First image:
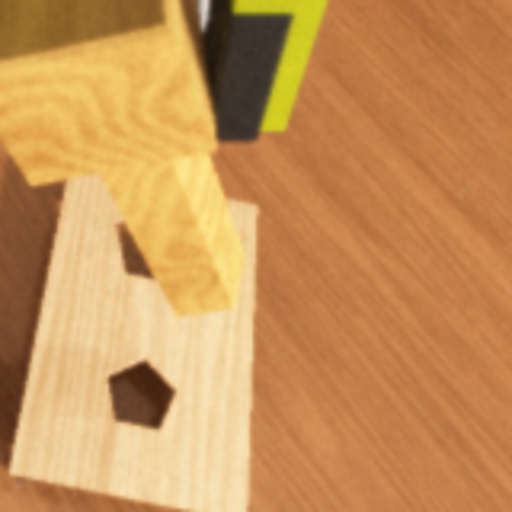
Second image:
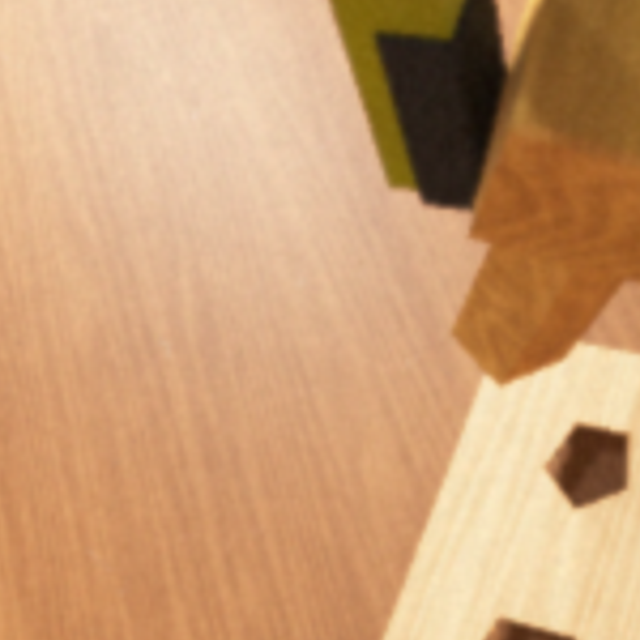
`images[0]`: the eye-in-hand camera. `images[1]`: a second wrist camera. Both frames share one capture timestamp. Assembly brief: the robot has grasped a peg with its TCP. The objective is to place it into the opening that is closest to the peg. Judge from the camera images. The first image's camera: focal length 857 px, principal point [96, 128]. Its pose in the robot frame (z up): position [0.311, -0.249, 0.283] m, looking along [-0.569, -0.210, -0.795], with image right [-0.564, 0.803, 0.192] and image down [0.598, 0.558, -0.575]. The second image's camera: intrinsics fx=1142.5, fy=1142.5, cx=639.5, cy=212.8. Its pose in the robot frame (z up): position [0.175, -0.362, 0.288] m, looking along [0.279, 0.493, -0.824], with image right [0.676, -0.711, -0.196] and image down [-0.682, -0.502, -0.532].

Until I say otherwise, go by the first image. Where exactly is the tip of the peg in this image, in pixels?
[201, 277]
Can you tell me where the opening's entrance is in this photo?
[140, 394]
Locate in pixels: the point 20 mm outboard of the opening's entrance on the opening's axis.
[157, 371]
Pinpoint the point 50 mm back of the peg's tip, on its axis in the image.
[146, 155]
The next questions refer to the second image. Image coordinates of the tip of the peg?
[511, 330]
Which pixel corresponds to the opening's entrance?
[590, 463]
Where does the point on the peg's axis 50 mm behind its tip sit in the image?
[576, 218]
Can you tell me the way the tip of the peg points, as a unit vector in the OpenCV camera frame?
[-0.29, 0.41, 0.86]
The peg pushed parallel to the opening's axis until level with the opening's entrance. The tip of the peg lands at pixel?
[603, 473]
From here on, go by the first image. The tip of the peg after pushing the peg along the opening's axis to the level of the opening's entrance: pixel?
[129, 386]
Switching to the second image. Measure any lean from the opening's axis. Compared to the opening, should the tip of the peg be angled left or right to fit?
Right.
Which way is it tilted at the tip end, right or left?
left
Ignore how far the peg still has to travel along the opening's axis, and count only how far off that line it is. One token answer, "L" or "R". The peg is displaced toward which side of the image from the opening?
R
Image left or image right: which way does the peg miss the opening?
Image right
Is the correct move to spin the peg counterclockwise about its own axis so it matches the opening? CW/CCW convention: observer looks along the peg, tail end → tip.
No
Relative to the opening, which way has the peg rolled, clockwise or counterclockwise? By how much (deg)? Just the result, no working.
Counterclockwise, 9°
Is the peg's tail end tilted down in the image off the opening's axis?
Yes
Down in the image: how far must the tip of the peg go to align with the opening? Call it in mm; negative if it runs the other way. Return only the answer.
-2.5
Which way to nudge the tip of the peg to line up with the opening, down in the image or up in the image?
Up
